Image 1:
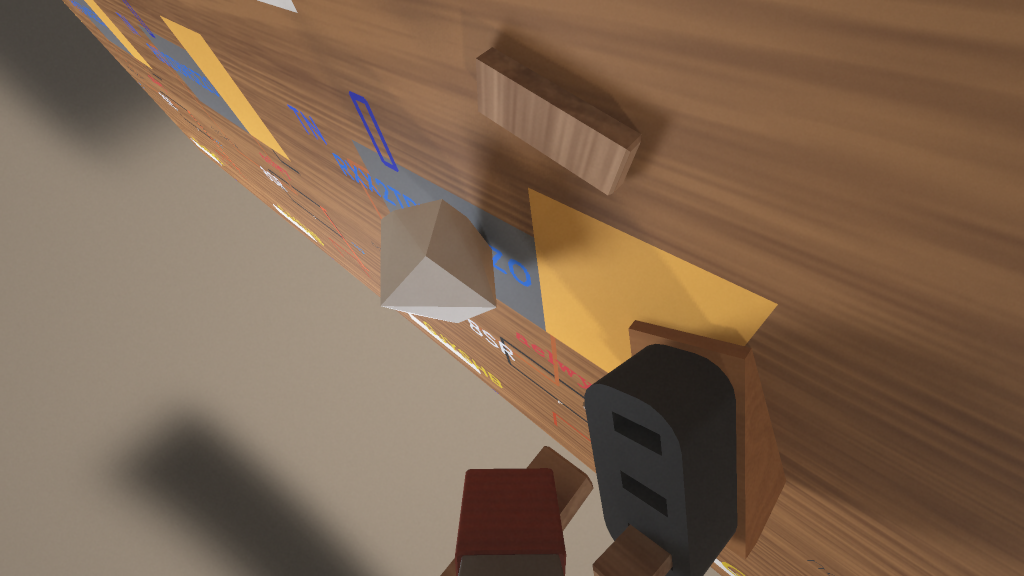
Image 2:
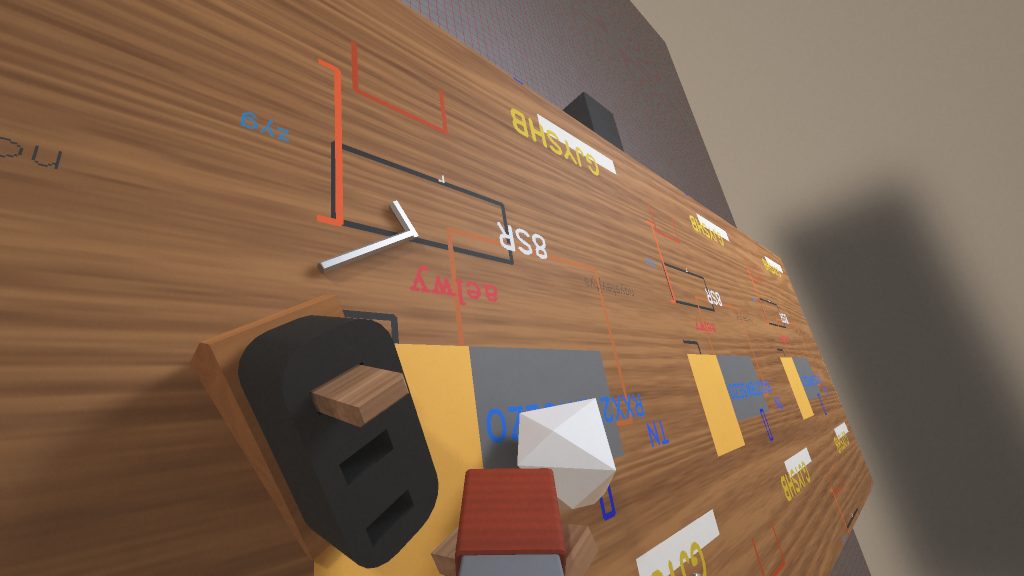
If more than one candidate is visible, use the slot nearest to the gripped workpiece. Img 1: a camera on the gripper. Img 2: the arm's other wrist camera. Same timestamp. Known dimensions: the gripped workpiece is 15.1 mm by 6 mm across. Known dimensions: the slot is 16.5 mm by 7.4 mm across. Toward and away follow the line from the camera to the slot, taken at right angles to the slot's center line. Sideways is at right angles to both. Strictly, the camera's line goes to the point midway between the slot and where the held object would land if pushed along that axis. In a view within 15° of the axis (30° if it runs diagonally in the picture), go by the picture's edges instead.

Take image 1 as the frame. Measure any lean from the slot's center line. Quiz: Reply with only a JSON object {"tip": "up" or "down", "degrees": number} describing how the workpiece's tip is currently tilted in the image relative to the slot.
{"tip": "up", "degrees": 12}
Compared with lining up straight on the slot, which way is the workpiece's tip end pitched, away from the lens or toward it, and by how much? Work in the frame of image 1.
Toward the lens, 16°
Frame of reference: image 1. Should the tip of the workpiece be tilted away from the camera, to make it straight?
Yes
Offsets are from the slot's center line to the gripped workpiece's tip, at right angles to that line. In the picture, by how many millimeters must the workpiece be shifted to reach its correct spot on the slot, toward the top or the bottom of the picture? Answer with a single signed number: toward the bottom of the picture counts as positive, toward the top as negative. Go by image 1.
+4.7 mm
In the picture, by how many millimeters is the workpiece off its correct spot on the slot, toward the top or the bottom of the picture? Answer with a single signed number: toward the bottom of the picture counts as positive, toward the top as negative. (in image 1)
-4.7 mm
